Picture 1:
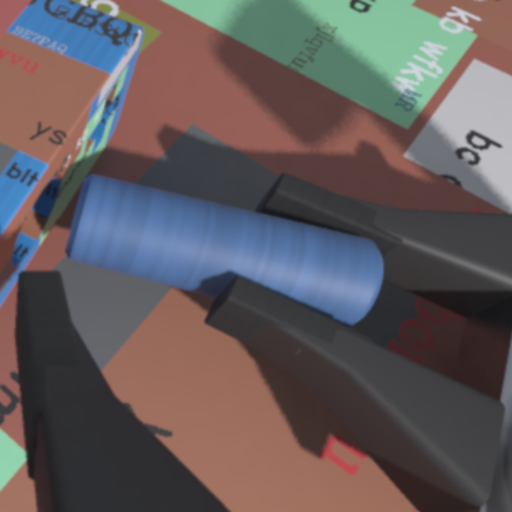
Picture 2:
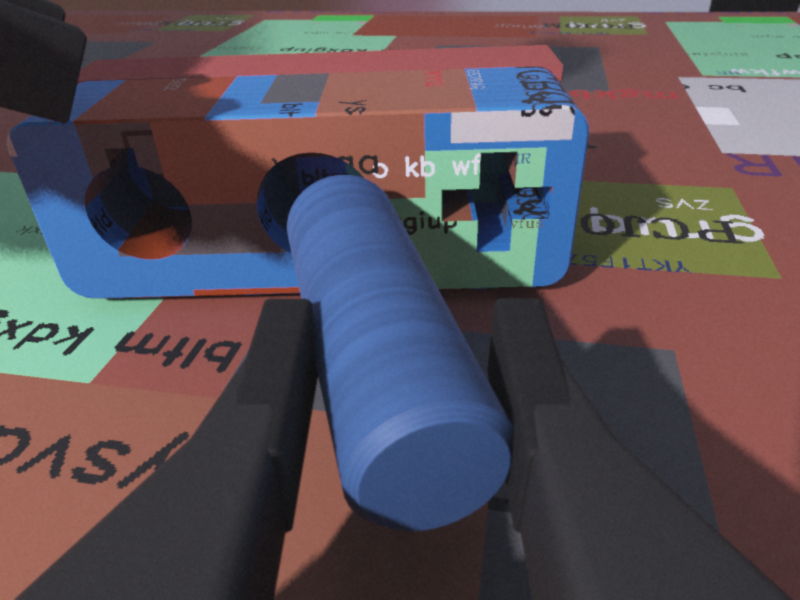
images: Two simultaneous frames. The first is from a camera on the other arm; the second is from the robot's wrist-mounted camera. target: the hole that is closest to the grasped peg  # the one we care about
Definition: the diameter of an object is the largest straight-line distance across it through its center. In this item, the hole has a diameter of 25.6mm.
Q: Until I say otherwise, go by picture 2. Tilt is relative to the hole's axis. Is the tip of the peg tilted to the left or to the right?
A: The tip is tilted to the left.

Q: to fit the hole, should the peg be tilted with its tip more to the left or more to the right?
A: right

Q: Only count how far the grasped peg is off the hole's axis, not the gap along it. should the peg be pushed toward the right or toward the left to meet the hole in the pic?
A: toward the left

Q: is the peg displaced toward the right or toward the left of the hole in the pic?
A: toward the right

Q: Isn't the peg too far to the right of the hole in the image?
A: Yes

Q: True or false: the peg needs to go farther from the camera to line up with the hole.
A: True

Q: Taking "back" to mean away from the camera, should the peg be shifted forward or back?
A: back

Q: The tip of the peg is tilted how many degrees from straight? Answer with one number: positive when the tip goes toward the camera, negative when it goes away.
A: -4°
